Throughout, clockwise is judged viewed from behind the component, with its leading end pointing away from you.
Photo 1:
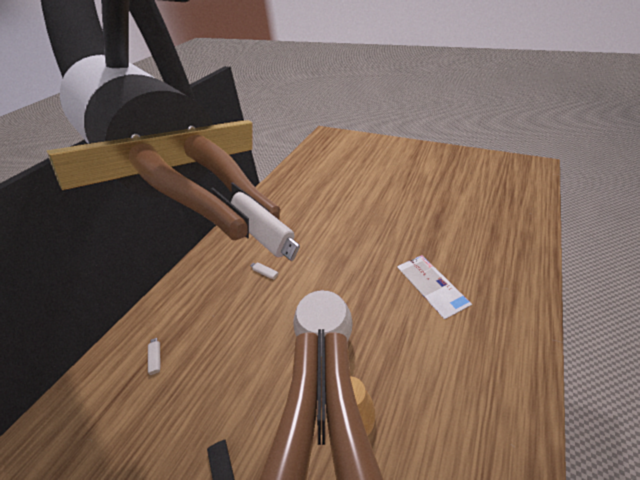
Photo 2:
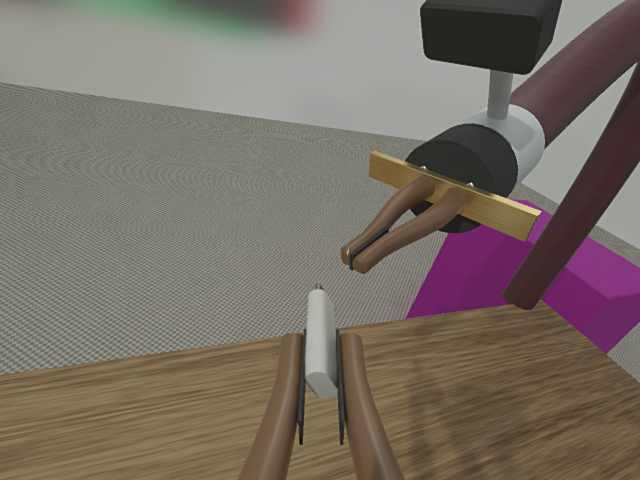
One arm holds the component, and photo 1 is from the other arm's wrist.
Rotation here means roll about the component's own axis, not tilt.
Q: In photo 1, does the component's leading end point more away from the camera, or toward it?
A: Toward
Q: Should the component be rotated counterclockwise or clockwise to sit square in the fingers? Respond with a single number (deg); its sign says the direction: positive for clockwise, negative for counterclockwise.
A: 26
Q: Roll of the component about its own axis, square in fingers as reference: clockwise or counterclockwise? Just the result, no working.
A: Counterclockwise
